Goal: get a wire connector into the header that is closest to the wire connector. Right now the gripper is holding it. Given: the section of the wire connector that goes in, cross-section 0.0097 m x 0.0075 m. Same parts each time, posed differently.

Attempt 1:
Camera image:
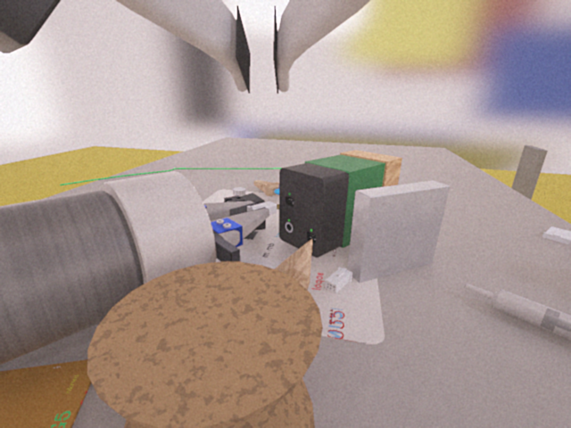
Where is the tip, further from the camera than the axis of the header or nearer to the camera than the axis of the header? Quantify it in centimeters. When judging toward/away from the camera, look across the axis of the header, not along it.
0.54 cm nearer
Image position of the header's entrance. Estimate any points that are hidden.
(289, 201)
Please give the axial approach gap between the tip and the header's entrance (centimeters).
2.34

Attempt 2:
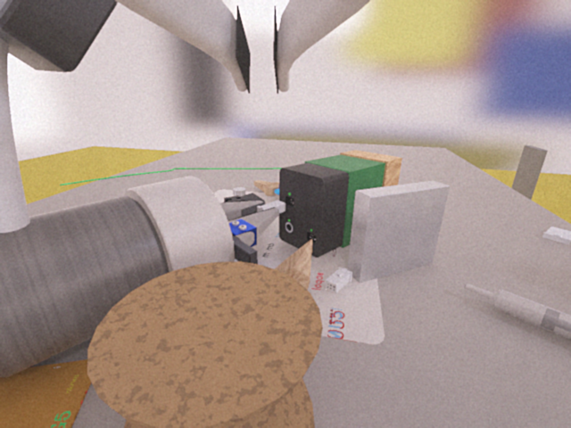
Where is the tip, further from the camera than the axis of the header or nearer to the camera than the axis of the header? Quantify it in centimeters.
0.05 cm further
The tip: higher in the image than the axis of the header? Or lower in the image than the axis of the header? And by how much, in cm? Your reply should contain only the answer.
0.13 cm lower
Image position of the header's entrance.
(289, 201)
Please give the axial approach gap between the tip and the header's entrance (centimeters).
0.99

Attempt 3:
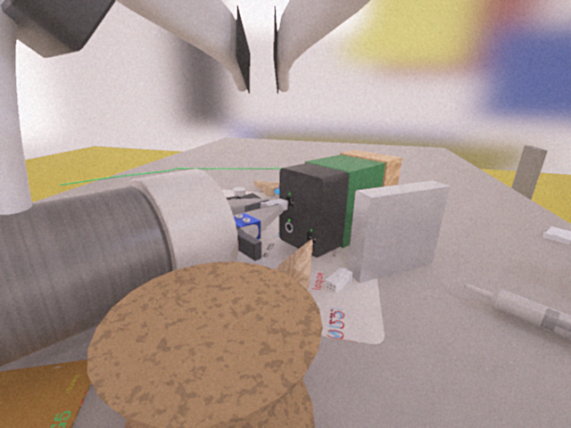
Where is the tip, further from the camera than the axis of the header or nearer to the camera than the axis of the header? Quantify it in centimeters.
0.13 cm nearer
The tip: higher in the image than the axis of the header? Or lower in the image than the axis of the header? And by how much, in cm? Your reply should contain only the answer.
0.06 cm lower
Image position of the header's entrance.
(289, 201)
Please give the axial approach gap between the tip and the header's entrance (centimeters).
0.88

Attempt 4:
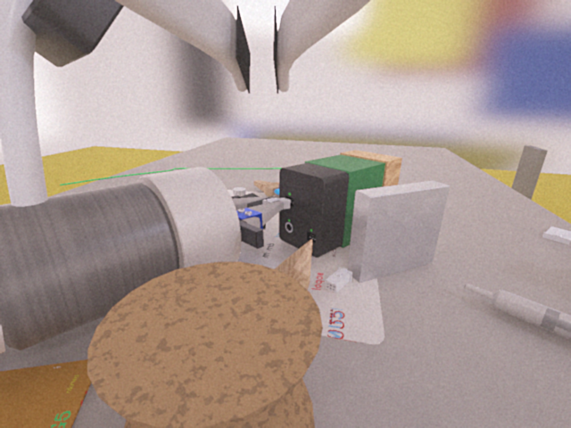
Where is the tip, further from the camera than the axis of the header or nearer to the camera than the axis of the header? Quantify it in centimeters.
0.18 cm further
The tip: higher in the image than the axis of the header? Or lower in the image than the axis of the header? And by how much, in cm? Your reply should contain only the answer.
0.06 cm lower
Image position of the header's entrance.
(289, 201)
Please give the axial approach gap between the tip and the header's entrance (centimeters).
0.22

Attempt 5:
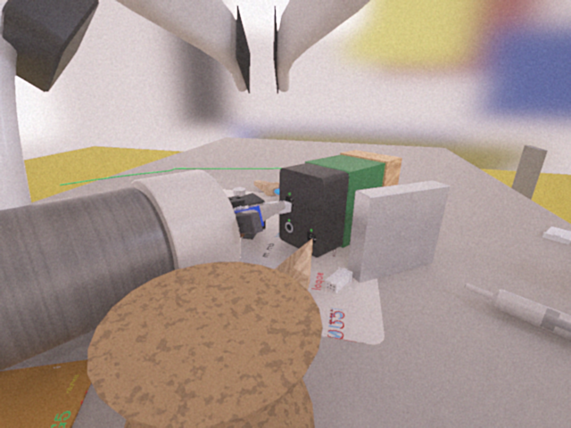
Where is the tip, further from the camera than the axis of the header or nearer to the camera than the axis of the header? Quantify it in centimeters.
0.51 cm nearer
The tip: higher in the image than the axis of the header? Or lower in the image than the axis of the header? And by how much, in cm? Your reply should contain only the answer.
0.33 cm lower
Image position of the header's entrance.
(289, 201)
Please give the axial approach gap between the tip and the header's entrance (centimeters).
0.87
